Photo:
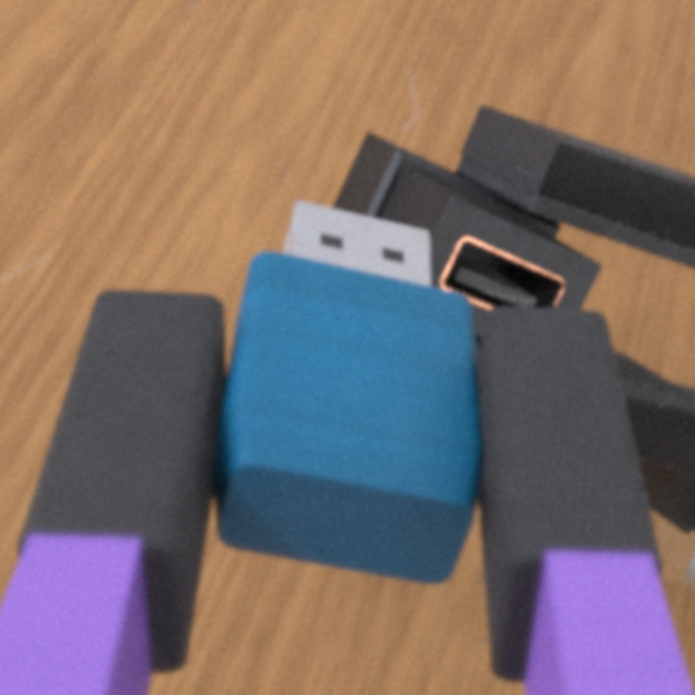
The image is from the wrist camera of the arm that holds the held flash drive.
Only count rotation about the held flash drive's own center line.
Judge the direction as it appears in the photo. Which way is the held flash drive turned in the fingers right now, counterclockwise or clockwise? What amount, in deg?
Clockwise, 12°
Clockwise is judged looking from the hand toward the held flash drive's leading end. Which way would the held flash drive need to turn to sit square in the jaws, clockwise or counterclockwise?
Counterclockwise
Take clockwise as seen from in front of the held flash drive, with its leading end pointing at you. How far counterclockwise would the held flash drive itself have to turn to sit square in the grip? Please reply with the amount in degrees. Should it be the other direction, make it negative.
-12
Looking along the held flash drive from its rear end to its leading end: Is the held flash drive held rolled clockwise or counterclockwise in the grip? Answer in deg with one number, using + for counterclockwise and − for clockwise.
-12
